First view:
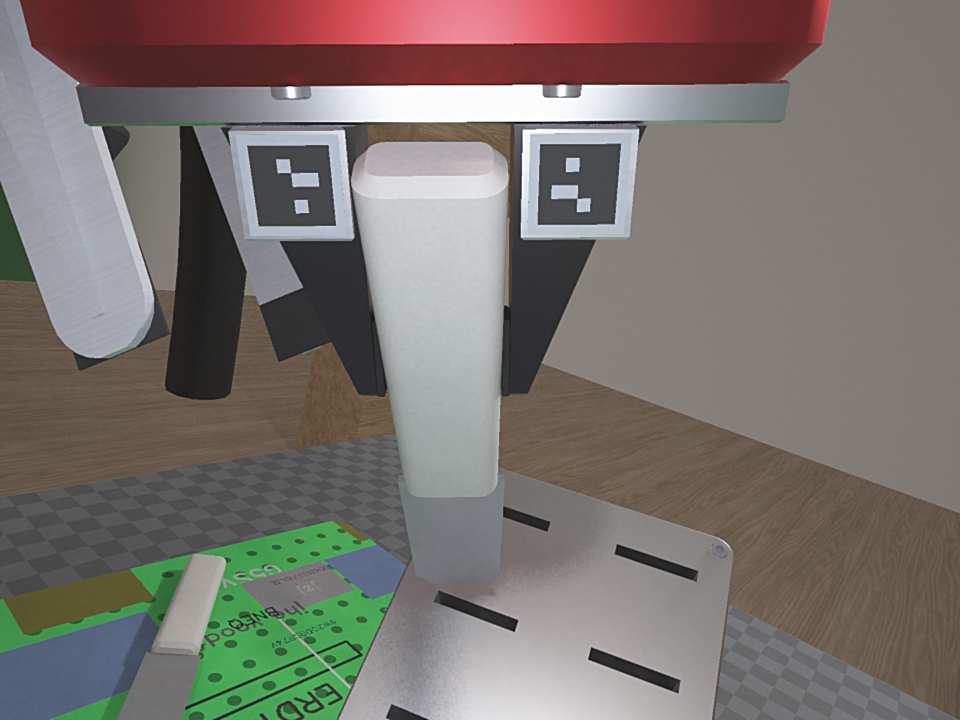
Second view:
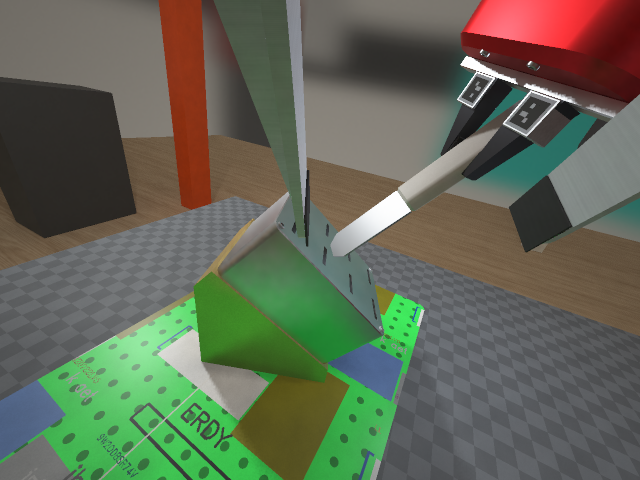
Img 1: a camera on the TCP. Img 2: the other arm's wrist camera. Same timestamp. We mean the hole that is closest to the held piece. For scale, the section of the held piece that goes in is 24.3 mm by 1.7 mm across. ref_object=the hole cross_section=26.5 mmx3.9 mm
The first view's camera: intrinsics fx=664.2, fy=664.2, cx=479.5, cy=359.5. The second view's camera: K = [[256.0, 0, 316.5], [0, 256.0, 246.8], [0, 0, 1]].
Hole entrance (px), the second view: [324, 255]
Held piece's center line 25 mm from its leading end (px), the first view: [456, 547]
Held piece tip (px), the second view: [332, 250]
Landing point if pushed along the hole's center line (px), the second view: [322, 257]
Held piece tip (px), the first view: [458, 583]
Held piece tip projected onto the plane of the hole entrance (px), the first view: [459, 595]
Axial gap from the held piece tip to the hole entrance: 9.9 mm
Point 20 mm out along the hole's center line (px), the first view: [475, 586]
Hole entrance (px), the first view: [475, 610]
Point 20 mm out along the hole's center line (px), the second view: [344, 242]
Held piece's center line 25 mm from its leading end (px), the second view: [358, 232]
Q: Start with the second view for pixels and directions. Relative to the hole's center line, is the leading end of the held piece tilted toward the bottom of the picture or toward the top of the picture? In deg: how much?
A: 0 deg
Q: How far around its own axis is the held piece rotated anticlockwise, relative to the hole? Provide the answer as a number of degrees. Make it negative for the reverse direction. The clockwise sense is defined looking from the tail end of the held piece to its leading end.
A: 21
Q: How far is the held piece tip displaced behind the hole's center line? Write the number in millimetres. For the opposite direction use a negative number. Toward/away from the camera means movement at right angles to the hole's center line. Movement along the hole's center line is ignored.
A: -7.0
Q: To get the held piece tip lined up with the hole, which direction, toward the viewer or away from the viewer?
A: Away
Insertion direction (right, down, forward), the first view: [0.00, 0.64, 0.77]
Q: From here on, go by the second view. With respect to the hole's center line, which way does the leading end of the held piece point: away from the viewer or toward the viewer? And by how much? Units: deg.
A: 0 deg
